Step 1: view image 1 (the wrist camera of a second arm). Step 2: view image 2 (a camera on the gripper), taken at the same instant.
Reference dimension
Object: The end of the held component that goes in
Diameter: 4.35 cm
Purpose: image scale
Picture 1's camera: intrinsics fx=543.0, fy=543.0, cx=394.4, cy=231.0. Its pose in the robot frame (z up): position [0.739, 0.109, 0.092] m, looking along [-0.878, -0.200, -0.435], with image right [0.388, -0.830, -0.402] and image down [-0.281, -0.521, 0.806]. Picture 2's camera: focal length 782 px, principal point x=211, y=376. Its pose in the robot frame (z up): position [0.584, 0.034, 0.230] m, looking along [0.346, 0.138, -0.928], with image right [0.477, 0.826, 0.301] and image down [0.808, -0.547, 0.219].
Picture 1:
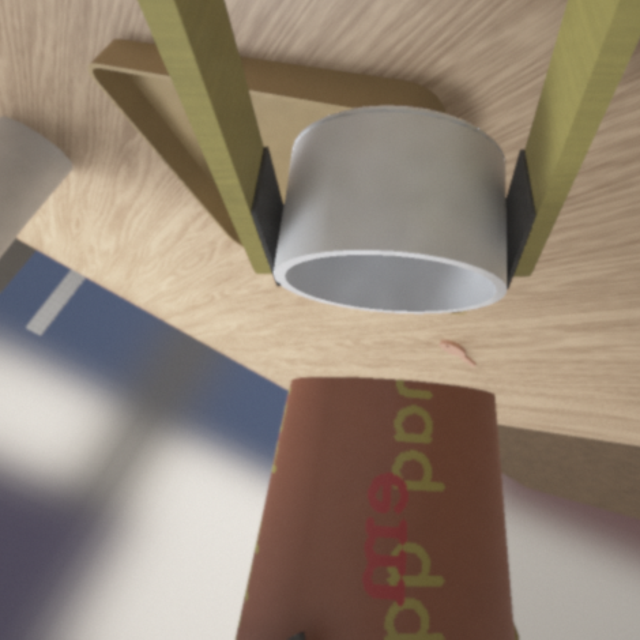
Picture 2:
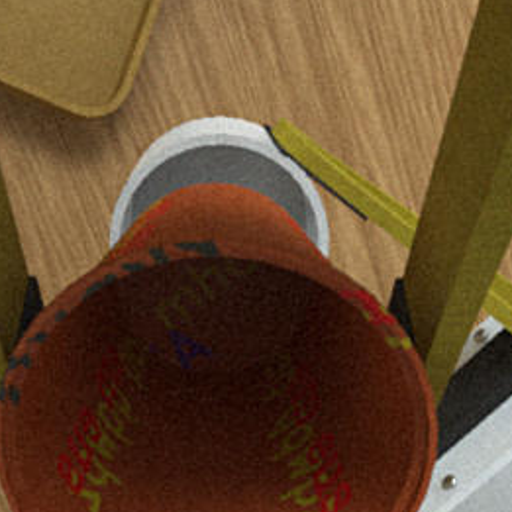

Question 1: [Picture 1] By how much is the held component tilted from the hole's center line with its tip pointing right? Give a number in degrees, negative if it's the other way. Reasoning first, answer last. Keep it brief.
Tip at x=392, y=389
30 mm back along its center line: x=382, y=547
If it were straight, that would be at x=382, y=547
The difference has a component of 0.3 px left
At about 5.11 px/mm, that's 0.3 / 5.11 = 0.1 mm
Its rear end leans asin(0.1 / 30) = 0° that way
Answer: 0
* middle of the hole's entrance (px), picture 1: x=390, y=288
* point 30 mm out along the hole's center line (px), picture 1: x=380, y=425
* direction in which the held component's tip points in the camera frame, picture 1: [0.07, -0.93, 0.36]
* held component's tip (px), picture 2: x=214, y=284
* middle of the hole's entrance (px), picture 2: x=219, y=247
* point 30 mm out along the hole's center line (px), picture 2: x=219, y=286
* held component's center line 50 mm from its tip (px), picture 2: x=214, y=383
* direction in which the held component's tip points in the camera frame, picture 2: [0.00, -0.42, 0.91]
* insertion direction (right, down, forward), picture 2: [0.01, -0.42, 0.91]
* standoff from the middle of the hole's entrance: 22.5 mm
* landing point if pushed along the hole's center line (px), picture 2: x=214, y=255
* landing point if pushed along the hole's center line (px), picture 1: x=399, y=288
